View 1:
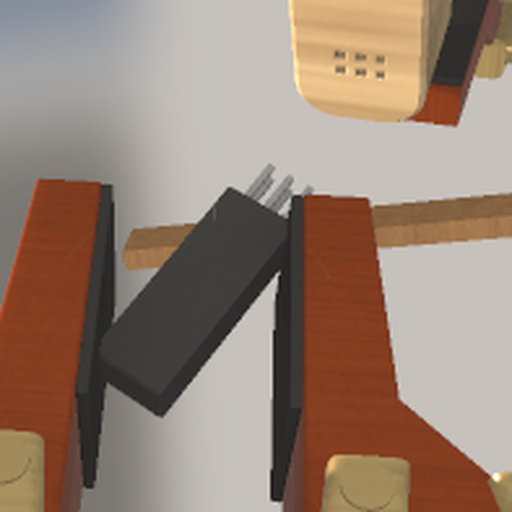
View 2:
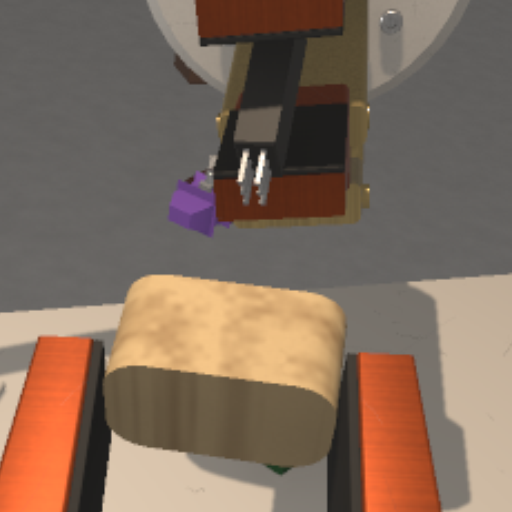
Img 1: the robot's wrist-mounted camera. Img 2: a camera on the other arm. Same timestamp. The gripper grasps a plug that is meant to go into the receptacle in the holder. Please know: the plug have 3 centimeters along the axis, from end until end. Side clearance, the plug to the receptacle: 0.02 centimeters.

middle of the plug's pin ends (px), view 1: (290, 184)
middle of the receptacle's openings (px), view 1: (360, 65)
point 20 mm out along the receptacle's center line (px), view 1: (318, 187)
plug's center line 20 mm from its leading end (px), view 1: (184, 314)
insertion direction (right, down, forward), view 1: [0.34, -0.81, 0.48]
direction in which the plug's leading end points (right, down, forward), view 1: [0.60, -0.72, 0.34]
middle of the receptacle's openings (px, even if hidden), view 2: (266, 330)
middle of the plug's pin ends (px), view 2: (251, 193)
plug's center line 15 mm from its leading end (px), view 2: (268, 106)
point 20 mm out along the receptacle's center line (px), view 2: (283, 228)
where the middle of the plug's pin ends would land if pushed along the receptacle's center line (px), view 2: (227, 316)
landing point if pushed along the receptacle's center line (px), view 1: (345, 31)
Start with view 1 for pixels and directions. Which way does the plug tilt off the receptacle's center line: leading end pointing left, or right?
right
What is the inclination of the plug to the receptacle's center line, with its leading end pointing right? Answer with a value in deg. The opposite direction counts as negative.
17
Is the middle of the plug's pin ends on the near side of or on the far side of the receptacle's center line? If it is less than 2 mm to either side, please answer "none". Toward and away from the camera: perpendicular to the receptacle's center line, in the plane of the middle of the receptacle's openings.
near side
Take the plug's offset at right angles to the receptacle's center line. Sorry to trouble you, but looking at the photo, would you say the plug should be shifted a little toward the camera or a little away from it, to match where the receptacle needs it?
away
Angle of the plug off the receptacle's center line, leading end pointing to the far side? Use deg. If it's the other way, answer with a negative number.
-6
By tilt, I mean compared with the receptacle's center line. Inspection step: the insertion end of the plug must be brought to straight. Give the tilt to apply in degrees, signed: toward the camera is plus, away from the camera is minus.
-6°
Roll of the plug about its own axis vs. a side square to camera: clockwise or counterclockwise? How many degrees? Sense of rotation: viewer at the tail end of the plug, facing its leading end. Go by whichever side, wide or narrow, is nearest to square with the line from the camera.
18° counterclockwise
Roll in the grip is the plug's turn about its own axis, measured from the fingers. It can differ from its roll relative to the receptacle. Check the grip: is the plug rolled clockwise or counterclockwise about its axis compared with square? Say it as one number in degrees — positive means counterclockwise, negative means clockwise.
3
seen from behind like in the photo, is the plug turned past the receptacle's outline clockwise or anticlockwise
clockwise
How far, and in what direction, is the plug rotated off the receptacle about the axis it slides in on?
9 degrees clockwise
